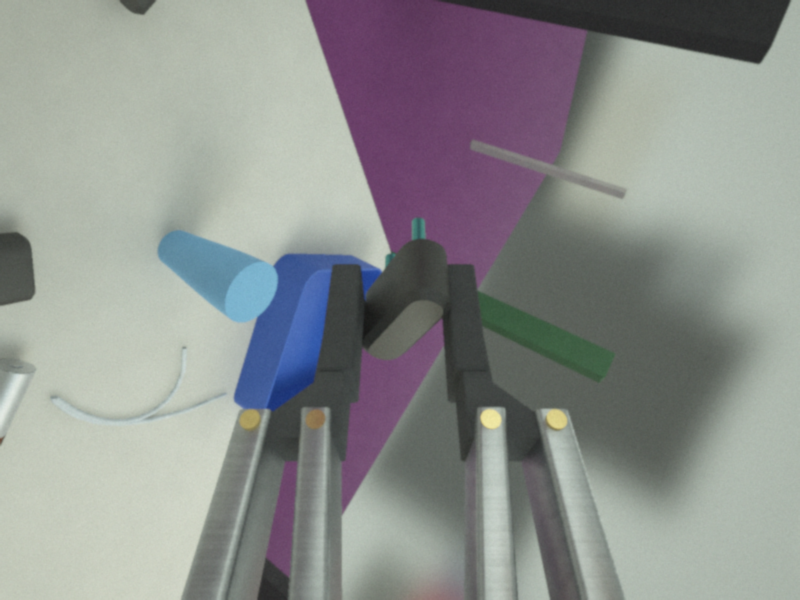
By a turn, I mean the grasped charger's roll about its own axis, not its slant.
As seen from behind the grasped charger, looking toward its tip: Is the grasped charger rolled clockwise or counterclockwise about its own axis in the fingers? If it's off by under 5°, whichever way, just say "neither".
Clockwise

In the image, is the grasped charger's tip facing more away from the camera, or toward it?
Away

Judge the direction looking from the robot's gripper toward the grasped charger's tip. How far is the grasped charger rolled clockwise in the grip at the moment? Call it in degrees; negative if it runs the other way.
30

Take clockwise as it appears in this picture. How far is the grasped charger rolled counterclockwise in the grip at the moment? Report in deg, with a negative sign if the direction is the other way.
-30

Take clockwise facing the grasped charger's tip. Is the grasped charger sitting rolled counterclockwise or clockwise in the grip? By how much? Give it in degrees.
Counterclockwise, 30°
